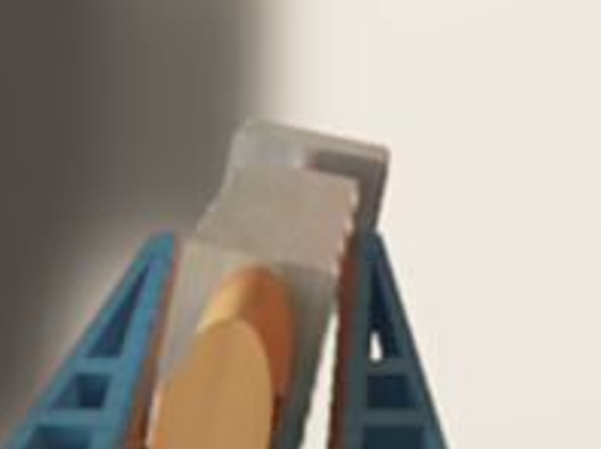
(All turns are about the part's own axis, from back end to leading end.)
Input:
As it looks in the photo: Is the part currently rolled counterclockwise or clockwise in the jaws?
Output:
Clockwise

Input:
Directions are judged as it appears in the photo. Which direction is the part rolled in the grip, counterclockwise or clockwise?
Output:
Clockwise

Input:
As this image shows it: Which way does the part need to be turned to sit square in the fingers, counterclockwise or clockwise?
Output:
Counterclockwise
